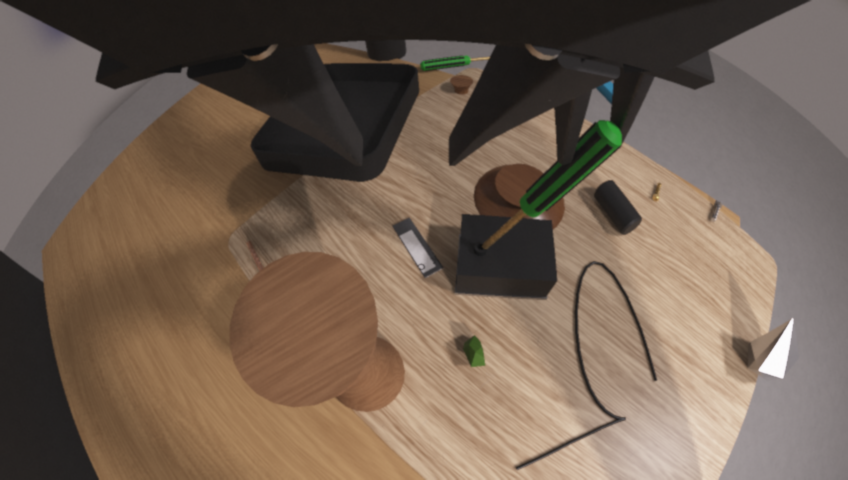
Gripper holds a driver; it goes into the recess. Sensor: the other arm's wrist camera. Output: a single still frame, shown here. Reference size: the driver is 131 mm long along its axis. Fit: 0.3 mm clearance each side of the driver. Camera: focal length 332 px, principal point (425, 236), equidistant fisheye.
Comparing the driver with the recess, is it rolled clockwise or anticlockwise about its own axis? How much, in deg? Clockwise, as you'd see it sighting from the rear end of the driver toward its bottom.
Unclear from this view: probably between 2° anticlockwise and 43° anticlockwise. I'd look again from closer, or from another side.

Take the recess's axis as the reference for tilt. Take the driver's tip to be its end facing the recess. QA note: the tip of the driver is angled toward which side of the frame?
Left

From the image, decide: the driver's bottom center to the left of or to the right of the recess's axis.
right

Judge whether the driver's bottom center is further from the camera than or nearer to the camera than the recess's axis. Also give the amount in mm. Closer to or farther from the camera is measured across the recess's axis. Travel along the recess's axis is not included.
0.2 mm nearer
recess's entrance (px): (480, 246)
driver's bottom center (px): (484, 246)
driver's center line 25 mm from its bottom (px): (502, 231)
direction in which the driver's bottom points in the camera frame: [-0.33, 0.43, 0.84]
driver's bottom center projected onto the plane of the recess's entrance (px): (484, 247)
